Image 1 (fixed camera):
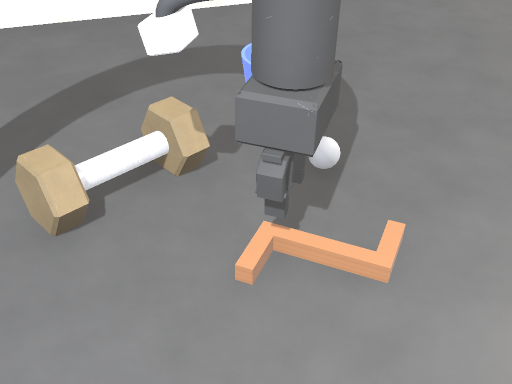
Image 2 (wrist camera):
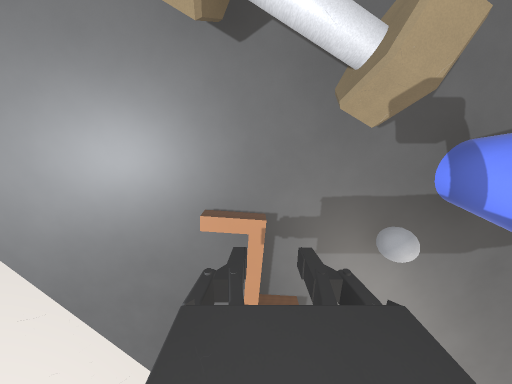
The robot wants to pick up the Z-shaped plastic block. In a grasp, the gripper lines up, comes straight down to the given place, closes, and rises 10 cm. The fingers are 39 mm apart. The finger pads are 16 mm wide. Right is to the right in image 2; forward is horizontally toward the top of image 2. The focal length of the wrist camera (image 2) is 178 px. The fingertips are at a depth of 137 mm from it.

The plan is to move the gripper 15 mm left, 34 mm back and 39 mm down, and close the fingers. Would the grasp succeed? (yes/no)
yes

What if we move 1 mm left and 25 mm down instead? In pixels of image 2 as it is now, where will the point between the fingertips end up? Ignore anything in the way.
(268, 239)

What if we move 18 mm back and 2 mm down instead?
(271, 274)

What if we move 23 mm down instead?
(269, 240)

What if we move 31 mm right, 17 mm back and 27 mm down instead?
(302, 254)

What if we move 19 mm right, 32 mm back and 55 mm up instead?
(318, 375)

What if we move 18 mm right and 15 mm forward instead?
(296, 239)

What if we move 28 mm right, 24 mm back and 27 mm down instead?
(298, 261)
